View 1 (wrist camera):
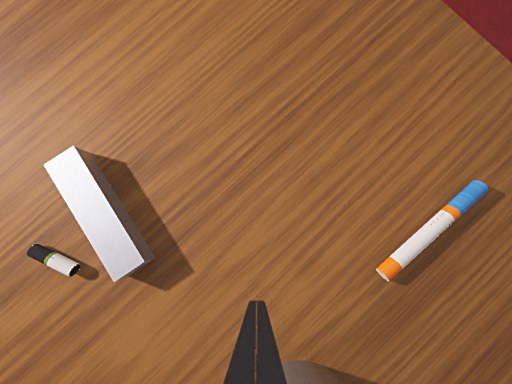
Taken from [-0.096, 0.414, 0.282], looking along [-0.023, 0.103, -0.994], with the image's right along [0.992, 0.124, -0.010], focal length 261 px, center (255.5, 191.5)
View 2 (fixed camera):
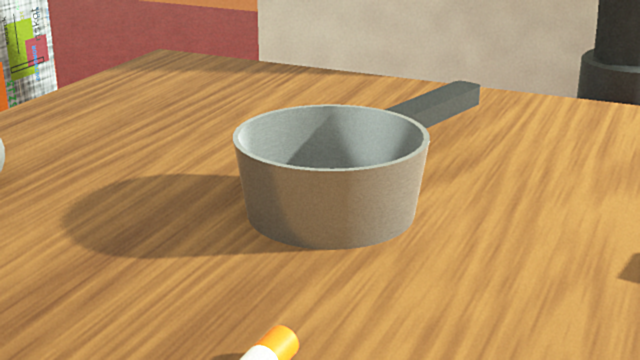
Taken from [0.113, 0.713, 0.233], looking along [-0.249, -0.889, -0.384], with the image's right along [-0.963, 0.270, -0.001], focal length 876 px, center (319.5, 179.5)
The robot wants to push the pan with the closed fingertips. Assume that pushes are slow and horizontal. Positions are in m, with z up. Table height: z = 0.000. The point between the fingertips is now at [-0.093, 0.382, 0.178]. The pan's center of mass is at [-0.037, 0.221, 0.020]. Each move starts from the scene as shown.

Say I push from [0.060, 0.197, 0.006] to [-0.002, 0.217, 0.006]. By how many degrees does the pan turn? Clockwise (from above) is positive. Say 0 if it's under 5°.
0

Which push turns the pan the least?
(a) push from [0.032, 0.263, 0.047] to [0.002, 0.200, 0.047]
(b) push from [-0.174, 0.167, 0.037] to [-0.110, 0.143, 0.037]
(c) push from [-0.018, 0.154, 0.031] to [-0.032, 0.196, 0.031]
(c)

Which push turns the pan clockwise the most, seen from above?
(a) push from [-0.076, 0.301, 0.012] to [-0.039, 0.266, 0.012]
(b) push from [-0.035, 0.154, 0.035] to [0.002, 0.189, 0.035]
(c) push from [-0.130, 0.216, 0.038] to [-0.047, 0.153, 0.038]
(a)

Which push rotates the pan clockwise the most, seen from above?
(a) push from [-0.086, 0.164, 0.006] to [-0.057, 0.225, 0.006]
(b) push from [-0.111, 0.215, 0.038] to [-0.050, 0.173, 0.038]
(a)
